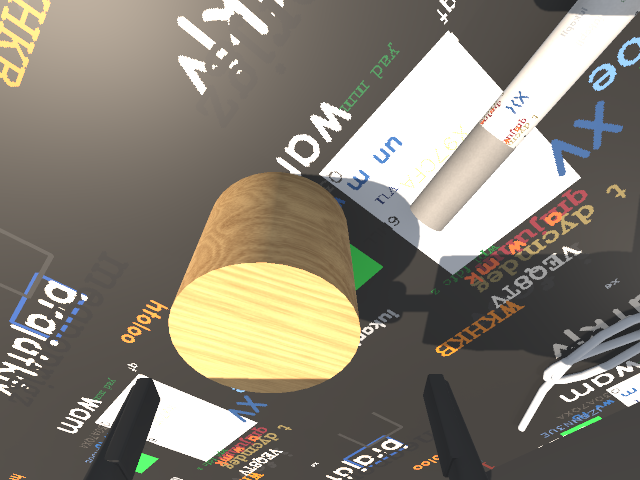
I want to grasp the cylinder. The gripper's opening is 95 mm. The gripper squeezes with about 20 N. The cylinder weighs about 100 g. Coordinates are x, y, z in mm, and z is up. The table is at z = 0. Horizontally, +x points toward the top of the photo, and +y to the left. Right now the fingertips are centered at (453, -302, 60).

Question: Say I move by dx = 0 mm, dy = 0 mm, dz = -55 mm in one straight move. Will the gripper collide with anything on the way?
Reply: No.
